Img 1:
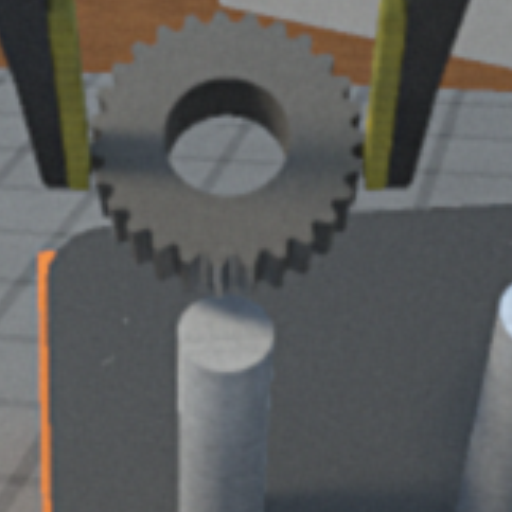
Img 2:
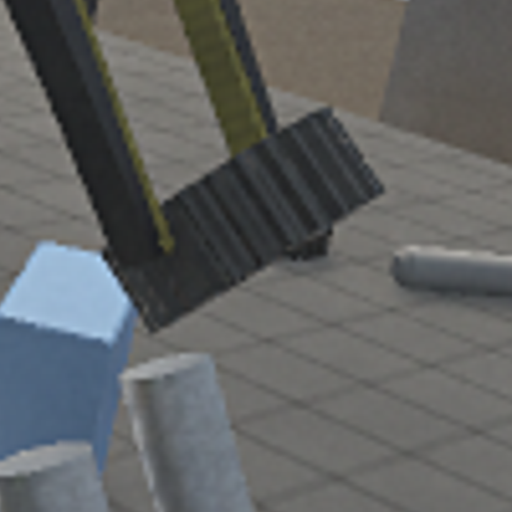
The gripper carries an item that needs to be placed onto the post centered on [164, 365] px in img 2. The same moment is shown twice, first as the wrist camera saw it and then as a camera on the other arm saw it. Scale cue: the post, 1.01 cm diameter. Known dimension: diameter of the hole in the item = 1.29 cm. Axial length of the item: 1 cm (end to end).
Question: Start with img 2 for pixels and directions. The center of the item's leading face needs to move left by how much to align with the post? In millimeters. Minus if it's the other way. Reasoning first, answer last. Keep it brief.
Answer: Leading end at (267, 264), post at (164, 365)
Gap along the axis ≈ 8.9 mm
Pushed straight on, it lands at (289, 346)
Its miss has a component of 125.9 px right
Scale that way ≈ 9.62 px/mm
Offset = 125.9 / 9.62 = 13.1 mm
So: +13.1
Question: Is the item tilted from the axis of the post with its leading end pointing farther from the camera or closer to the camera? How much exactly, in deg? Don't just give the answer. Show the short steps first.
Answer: If it were straight, the item would be seen about 82° from end-on
It's seen about 91° from end-on
Its rear end leans 91 - 82 = 9° farther from the camera, so its leading end points closer to the camera
So: 9° closer
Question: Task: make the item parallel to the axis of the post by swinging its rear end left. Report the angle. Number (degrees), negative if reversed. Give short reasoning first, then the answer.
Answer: Leading end at (267, 264)
10 mm back along its center line: (214, 183)
If it were straight, that would be at (242, 171)
The difference has a component of 29.8 px left
At about 9.88 px/mm, that's 29.8 / 9.88 = 3.0 mm
Its rear end leans asin(3.0 / 10) = 17° that way, so its leading end points right
So: -17
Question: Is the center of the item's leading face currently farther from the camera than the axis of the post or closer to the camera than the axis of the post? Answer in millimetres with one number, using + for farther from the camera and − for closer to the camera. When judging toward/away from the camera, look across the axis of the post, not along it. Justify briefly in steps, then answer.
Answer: Img 2: leading end at (267, 264), post at (164, 365)
Img 1: leading end at (227, 172), post at (225, 332)
Let g be the gap along the axis, d the offset away from img 2's camera, and s the offset to the right in img 2
s ≈ 13.1 mm
In img 2 it looks 7.6 mm out along the axis: 0.98 g + 0.17 d - 0.01 s = 7.6
In img 1 it looks -0.2 mm across the axis (right is positive): -0.89 d - 0.46 s = -0.2
Solving: g = 9.0 mm, d = -6.5 mm
So: -6.5
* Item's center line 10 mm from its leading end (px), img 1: (226, 137)
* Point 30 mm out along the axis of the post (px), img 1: (229, 142)
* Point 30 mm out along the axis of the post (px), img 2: (91, 99)
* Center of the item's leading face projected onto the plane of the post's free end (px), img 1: (226, 225)
